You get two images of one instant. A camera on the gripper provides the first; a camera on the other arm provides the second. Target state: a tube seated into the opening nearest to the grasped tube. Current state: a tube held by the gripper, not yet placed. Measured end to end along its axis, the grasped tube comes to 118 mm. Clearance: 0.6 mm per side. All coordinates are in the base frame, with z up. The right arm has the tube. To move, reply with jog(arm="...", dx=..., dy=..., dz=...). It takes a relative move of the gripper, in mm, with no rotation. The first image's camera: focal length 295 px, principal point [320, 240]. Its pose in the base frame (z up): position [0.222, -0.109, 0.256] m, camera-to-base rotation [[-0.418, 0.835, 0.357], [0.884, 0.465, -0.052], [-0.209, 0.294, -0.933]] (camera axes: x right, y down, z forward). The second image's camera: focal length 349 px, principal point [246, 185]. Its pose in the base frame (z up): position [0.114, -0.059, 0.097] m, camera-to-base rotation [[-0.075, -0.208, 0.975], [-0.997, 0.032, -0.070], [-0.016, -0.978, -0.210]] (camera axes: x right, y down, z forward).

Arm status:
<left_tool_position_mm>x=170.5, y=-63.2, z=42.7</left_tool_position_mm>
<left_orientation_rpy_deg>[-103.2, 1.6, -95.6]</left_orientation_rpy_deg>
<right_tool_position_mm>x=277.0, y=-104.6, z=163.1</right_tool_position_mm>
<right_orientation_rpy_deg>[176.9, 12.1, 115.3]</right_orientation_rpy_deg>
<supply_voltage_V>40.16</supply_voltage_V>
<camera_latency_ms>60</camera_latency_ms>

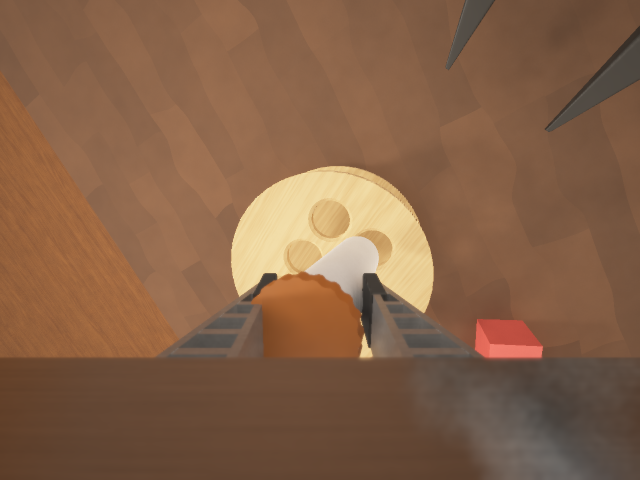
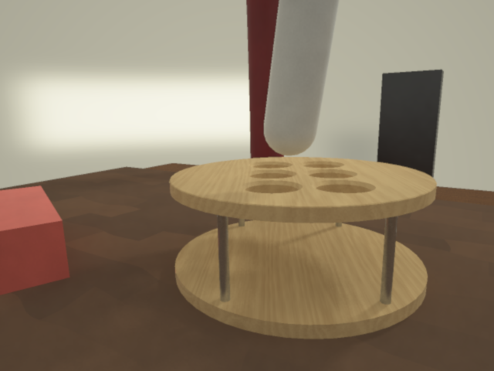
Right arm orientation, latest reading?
[176.9, 12.1, 115.3]
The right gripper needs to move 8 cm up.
jog(arm="right", dx=0.0, dy=0.0, dz=80.0)
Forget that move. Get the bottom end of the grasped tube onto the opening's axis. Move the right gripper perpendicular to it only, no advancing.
jog(arm="right", dx=-1.1, dy=7.7, dz=0.0)
